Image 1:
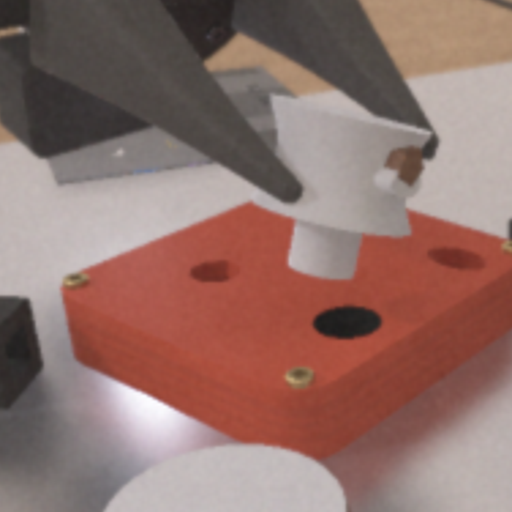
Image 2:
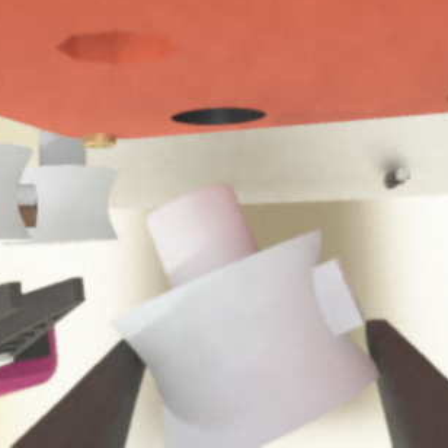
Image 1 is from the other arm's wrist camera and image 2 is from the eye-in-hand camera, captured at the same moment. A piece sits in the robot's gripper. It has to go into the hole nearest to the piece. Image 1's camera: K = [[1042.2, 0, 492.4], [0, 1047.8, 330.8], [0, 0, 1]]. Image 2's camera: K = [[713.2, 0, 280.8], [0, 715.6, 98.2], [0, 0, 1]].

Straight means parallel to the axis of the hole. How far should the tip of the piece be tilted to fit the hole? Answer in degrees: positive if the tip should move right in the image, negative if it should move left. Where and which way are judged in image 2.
+20°
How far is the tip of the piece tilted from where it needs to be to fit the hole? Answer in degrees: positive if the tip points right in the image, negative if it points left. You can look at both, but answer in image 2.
-20°
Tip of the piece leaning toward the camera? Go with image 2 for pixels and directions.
No
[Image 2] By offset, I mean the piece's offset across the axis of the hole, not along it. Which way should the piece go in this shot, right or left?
It should go right.
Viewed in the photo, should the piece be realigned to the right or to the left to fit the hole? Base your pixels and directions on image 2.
Right
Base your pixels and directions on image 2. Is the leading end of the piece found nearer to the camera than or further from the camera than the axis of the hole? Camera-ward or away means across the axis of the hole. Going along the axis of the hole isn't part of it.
nearer
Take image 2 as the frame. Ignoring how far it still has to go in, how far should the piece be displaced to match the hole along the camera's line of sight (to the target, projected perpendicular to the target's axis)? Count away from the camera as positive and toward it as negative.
+2 mm
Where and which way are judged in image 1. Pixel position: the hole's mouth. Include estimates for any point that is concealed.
(347, 322)
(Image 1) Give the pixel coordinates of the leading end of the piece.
(320, 271)
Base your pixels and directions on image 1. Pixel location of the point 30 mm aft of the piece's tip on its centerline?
(348, 134)
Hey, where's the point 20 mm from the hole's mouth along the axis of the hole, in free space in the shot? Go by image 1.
(343, 241)
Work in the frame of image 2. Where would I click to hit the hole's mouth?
(218, 117)
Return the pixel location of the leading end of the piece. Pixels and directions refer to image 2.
(188, 201)
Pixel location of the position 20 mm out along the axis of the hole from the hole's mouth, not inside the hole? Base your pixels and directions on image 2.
(223, 240)
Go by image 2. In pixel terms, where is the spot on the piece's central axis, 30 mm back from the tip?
(262, 387)
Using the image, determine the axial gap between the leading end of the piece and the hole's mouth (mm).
14 mm
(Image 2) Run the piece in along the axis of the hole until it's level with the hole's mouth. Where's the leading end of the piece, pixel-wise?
(186, 116)
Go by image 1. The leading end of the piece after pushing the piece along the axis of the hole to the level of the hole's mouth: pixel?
(323, 326)
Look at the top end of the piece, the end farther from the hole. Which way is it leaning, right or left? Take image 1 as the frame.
Right
